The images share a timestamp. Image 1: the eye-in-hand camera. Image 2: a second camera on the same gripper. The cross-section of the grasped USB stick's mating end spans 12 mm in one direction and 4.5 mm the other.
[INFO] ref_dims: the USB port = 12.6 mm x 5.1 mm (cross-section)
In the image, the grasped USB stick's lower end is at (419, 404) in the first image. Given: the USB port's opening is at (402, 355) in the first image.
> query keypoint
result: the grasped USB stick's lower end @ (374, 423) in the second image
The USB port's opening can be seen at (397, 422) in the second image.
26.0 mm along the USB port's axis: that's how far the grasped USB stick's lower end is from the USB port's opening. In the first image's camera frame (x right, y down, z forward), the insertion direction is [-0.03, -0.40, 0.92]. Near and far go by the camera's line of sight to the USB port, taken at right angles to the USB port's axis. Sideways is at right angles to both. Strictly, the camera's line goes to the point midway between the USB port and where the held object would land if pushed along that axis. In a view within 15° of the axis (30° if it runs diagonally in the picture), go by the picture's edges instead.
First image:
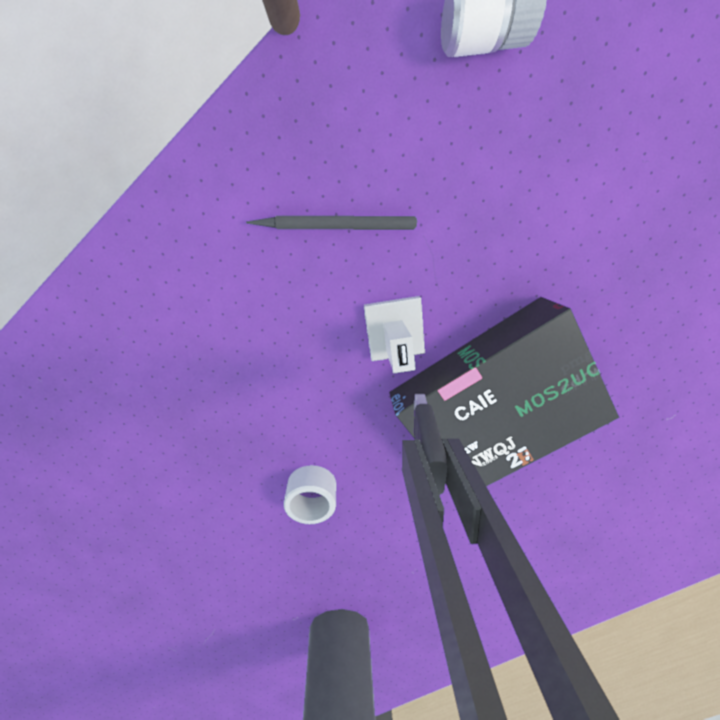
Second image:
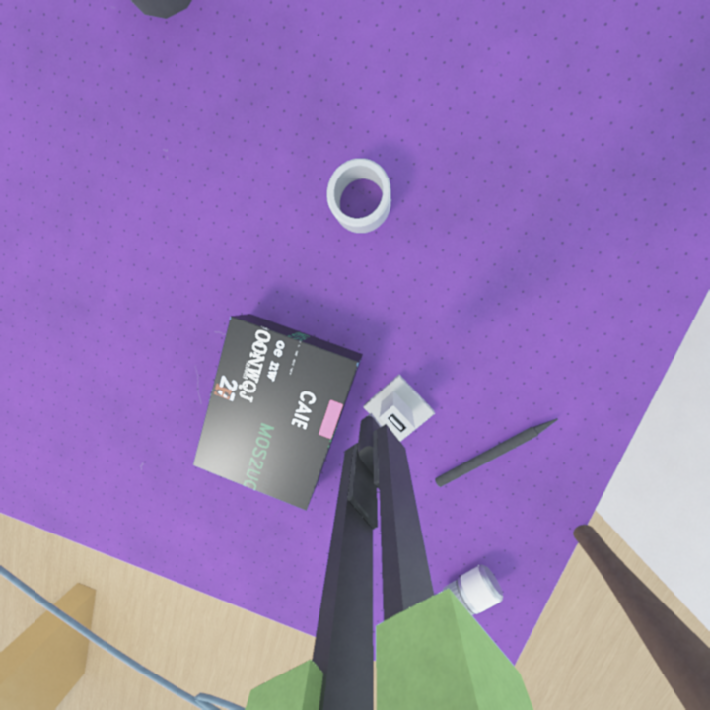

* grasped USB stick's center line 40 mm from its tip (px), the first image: (433, 464)
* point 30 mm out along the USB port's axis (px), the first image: (414, 381)
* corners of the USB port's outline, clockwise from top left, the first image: (396, 345), (406, 343), (408, 365), (399, 366)
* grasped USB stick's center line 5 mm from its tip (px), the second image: (374, 427)
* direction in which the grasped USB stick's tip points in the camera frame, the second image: [0.08, -0.11, 0.99]
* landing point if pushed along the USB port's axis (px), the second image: (377, 406)
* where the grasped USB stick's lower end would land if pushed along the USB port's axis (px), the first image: (408, 379)
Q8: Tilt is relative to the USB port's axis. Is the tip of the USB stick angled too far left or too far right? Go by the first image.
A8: Too far right
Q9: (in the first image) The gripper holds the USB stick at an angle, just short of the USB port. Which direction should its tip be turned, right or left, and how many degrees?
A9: Left, 5 degrees
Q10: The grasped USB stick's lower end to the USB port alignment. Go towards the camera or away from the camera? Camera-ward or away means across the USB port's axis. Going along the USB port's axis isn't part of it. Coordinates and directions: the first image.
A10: towards
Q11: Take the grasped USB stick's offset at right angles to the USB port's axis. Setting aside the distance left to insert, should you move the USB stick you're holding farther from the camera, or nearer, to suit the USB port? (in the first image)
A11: Nearer
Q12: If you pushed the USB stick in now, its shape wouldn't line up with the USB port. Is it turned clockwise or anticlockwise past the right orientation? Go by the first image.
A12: It's turned clockwise past it.
